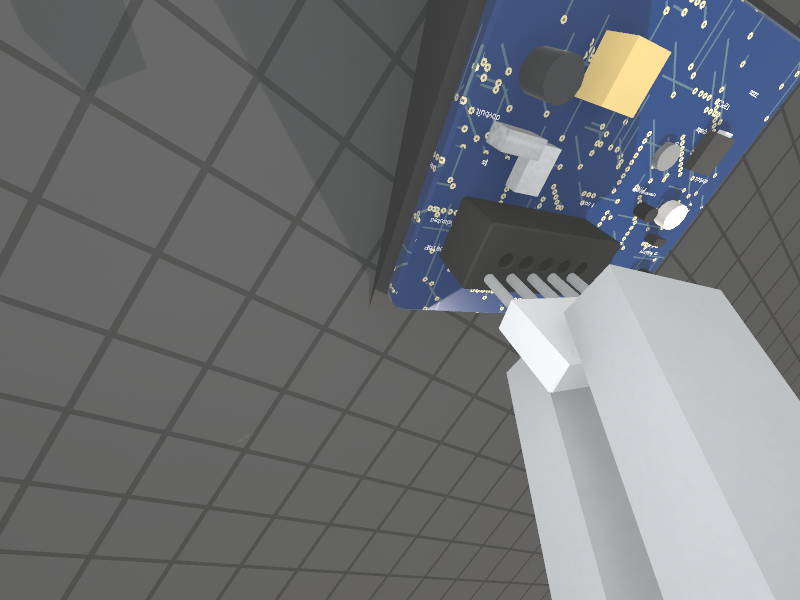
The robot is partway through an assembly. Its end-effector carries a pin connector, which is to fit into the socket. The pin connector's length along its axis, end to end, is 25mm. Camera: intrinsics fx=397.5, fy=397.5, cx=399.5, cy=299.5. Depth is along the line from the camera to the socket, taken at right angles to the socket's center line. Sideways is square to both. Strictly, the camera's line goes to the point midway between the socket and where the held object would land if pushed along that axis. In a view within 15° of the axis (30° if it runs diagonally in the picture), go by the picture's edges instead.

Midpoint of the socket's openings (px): x=546, y=265
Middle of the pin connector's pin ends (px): x=531, y=277
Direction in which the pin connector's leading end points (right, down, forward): [-0.33, -0.60, 0.73]
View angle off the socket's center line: 52°
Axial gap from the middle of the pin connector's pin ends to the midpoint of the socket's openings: 1.2 mm
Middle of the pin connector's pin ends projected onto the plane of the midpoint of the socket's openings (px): x=528, y=274
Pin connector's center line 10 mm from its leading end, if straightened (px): x=563, y=309
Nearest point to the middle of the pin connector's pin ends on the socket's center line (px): x=550, y=269
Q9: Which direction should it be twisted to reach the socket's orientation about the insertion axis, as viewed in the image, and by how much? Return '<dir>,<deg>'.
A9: clockwise,6
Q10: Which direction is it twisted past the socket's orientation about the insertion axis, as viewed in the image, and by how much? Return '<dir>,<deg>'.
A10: counterclockwise,6
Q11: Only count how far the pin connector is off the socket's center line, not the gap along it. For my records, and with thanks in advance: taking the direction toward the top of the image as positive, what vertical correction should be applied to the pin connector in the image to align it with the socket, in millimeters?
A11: +3.6 mm
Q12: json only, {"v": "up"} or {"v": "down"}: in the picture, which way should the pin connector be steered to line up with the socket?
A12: {"v": "up"}
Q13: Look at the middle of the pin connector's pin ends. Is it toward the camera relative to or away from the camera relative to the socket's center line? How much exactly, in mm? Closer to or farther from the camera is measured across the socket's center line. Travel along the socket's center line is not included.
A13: Toward, 2.0 mm
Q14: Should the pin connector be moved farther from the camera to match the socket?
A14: Yes
